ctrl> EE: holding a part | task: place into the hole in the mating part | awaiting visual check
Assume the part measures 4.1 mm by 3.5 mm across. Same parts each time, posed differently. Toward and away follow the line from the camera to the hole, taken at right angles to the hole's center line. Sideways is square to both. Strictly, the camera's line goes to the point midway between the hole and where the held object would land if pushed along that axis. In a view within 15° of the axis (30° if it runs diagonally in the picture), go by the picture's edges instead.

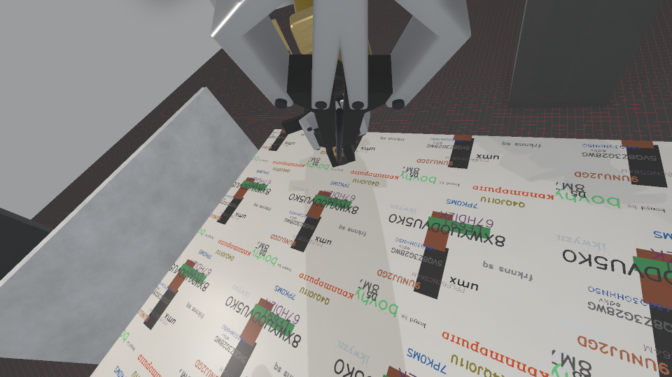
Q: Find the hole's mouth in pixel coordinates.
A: (337, 150)
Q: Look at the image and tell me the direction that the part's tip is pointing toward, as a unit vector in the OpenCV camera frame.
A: [0.01, 0.25, 0.97]

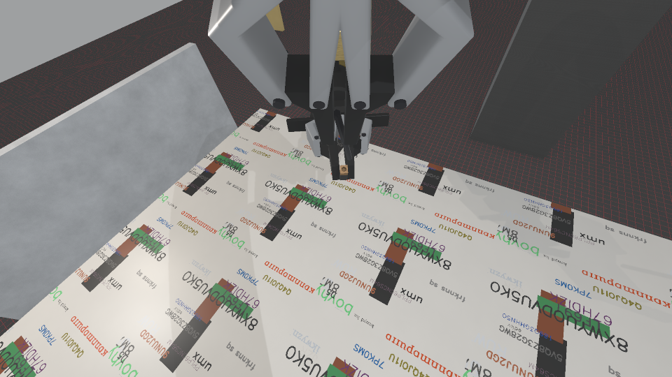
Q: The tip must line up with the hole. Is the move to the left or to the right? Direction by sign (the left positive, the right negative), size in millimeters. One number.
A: 3
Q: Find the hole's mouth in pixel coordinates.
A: (343, 169)
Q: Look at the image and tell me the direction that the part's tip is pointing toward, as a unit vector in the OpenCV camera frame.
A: [0.15, 0.21, 0.97]

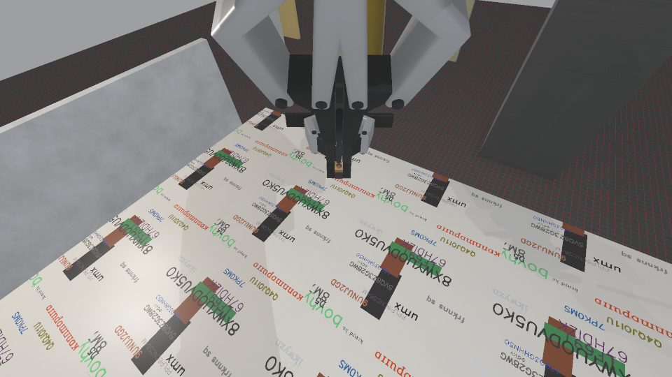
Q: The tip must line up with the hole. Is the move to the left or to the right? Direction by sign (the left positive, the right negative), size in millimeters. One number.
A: 0
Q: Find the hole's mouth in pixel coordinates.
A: (338, 165)
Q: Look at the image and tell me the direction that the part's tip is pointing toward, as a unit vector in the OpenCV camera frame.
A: [0.01, 0.25, 0.97]

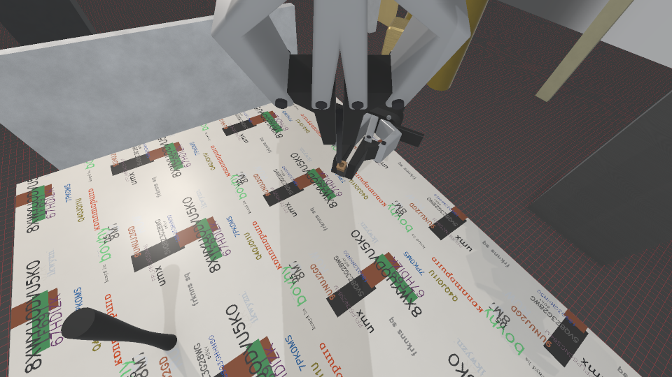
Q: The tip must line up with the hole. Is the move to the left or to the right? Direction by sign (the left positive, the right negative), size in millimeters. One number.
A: -2
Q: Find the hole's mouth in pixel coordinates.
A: (341, 164)
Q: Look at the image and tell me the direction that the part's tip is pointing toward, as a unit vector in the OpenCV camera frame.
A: [0.01, 0.25, 0.97]

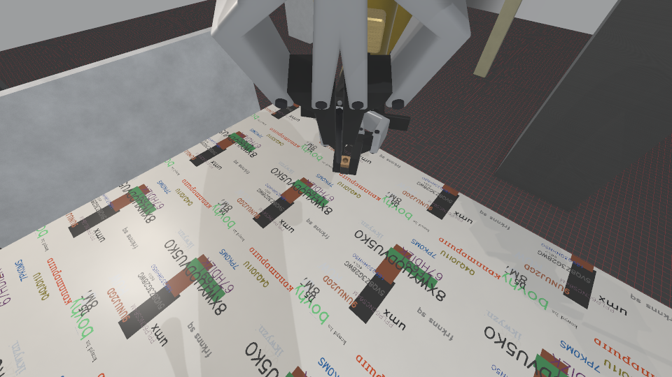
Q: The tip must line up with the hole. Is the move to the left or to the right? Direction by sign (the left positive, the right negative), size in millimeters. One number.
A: -5
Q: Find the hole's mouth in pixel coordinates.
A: (345, 160)
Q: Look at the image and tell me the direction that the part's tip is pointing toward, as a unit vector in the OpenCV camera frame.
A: [0.01, 0.25, 0.97]

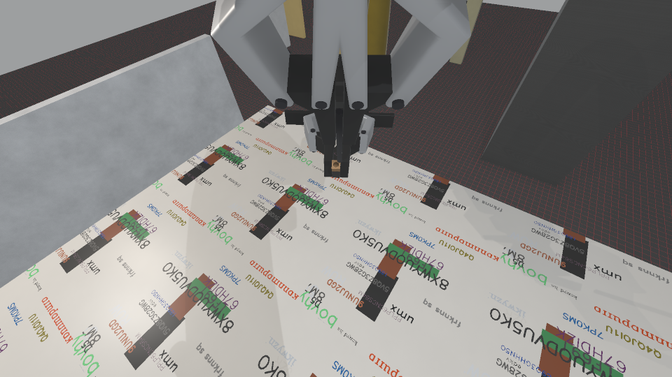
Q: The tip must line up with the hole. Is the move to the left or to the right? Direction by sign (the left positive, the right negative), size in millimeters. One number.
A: 3
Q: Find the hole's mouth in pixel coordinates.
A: (336, 164)
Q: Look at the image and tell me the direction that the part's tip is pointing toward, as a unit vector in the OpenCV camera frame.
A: [0.02, 0.24, 0.97]

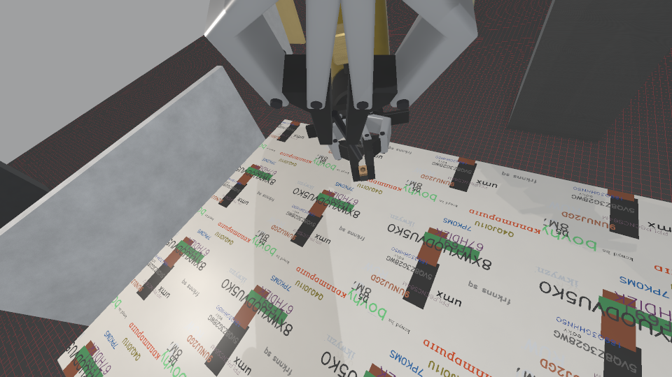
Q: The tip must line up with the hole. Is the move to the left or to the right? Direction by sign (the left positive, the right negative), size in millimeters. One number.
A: -1
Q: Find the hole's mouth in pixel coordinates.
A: (362, 169)
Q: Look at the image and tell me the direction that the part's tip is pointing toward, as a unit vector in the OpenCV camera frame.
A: [0.28, 0.21, 0.94]

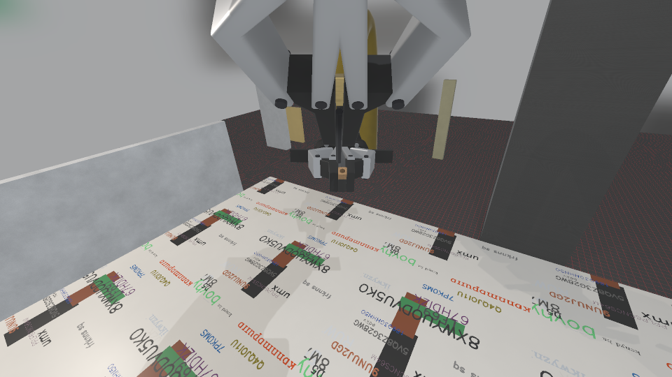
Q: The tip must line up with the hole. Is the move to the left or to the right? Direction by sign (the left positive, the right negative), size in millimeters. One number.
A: -3
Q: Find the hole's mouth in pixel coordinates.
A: (342, 170)
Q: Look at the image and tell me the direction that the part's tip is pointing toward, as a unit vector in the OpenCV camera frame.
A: [0.01, 0.25, 0.97]
